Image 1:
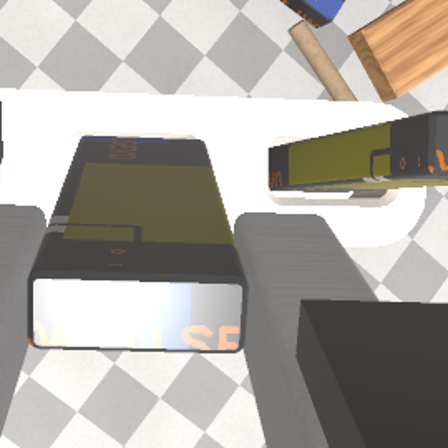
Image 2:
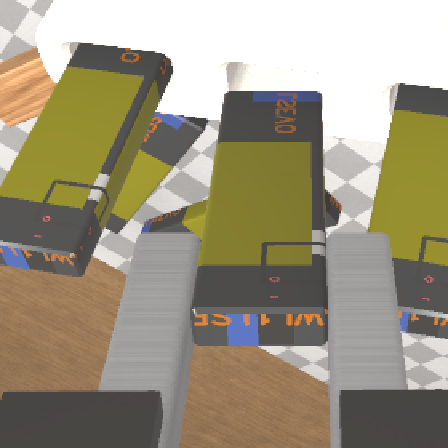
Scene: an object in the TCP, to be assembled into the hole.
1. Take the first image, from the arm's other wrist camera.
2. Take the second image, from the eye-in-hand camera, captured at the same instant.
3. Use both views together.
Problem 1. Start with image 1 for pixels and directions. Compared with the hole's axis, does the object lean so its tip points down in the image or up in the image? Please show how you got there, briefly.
Tip at x=142, y=160
50 mm back along its center line: x=139, y=243
If it were straight, that would be at x=225, y=136
The difference has a component of 107.3 px down in the image
At about 7.86 px/mm, that's 107.3 / 7.86 = 13.7 mm
Its rear end leans asin(13.7 / 50) = 16° that way, so its tip points up in the image
Final answer: Up
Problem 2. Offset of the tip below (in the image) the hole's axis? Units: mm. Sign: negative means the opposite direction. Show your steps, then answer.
Tip at x=142, y=160, hole at x=136, y=163
Gap along the axis ≈ 4.8 mm
Pushed straight in, it lands at x=136, y=162
Its miss has a component of 1.6 px up in the image
Scale that way ≈ 5.43 px/mm
Offset = 1.6 / 5.43 = 0.3 mm
Final answer: -0.3
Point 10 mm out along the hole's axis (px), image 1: x=148, y=160
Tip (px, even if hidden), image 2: x=273, y=106
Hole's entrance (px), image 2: x=278, y=91
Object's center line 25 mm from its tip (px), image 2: x=269, y=165
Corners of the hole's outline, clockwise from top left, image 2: x=222, y=65, x=331, y=79, x=332, y=116, x=227, y=102
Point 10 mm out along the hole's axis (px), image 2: x=268, y=121
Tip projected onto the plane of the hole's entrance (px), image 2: x=278, y=92
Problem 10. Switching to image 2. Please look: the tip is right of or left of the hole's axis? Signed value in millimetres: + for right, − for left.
+0.1
